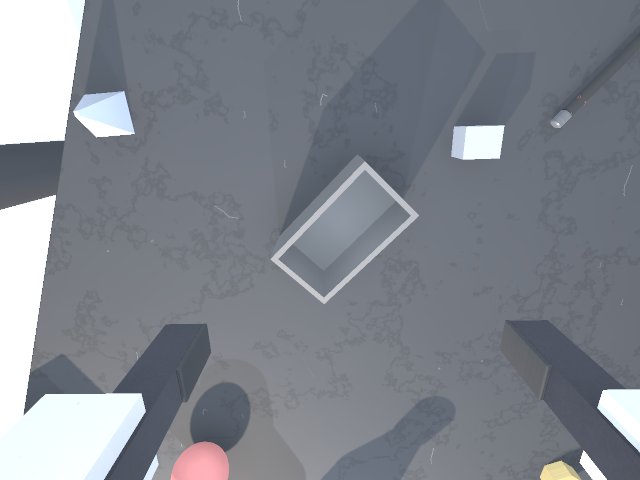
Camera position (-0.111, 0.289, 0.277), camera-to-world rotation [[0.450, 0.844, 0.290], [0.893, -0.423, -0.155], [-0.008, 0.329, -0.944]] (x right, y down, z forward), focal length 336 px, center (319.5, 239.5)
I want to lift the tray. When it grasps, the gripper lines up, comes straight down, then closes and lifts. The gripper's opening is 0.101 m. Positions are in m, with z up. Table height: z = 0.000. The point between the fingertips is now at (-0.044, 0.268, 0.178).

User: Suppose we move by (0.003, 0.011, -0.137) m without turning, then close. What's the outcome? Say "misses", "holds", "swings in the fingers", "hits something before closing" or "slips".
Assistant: holds

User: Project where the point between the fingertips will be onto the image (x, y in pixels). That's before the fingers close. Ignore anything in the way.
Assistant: (353, 221)

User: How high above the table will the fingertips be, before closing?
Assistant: 0.040 m
